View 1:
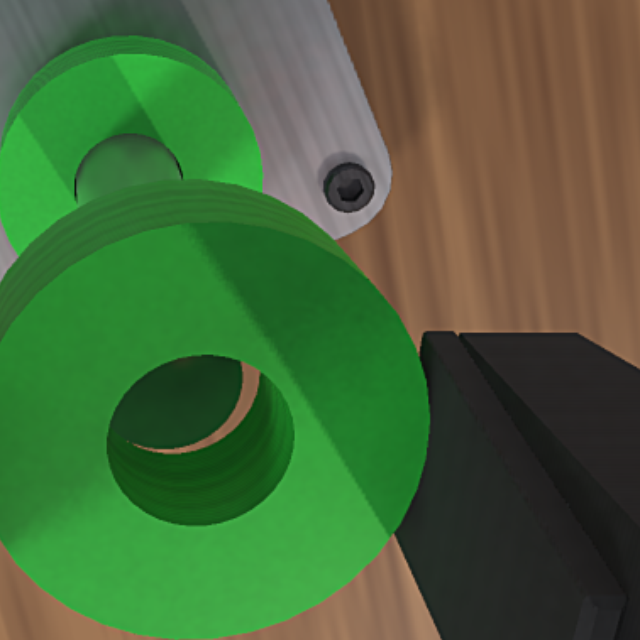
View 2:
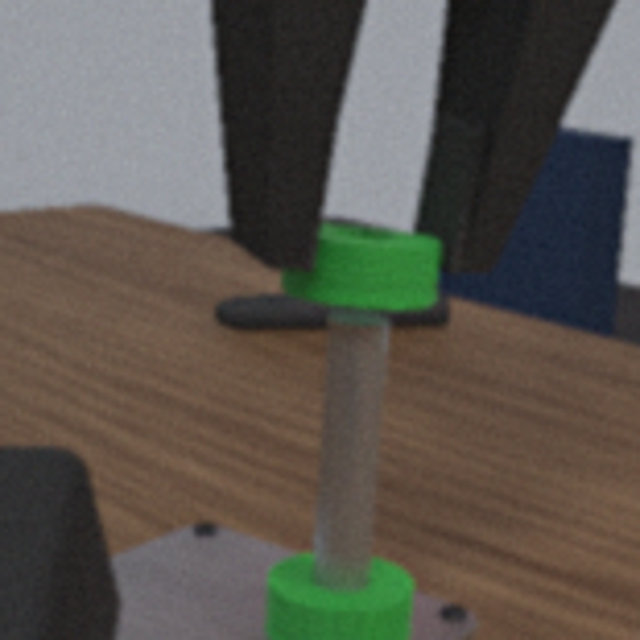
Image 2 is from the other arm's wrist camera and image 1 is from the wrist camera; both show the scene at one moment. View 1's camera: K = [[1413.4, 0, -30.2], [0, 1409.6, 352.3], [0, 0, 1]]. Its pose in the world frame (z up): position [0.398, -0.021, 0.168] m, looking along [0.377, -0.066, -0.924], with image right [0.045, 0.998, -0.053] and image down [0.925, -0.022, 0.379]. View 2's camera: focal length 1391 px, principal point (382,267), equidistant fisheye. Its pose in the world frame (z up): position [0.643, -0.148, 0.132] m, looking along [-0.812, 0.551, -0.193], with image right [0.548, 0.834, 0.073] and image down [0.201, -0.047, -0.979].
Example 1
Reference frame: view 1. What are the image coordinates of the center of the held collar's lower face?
(175,377)

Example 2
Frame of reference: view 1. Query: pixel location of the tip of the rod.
(165,380)

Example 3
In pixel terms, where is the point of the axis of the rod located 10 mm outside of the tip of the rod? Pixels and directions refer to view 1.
(176,441)

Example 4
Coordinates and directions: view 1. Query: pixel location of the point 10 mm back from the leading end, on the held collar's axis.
(197,435)

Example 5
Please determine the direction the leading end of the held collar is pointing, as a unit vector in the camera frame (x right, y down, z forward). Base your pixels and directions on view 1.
[0.00, -0.35, 0.94]

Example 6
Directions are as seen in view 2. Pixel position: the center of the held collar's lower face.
(357,295)

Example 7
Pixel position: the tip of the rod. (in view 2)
(359,318)

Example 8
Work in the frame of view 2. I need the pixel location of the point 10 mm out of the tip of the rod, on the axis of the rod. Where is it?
(363,263)

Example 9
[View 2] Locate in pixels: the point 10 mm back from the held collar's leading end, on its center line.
(362,240)

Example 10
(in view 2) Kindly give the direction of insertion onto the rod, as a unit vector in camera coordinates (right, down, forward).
[-0.07, 0.98, 0.19]

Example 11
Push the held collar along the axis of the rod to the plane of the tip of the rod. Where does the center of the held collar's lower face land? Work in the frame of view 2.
(355,315)

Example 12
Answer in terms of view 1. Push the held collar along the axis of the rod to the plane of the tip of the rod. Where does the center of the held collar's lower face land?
(171,356)

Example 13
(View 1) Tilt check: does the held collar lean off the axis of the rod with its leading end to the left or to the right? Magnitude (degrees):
3 degrees left

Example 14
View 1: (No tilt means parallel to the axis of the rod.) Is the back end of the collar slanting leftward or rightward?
It slants rightward.

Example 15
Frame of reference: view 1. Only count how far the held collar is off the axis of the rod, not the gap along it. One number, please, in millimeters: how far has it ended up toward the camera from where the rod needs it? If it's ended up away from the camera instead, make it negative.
+2 mm

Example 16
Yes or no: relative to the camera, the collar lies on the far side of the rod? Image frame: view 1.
No

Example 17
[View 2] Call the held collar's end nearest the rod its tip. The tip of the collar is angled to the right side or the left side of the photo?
It is angled to the left side.

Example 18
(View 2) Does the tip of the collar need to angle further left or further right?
Further right
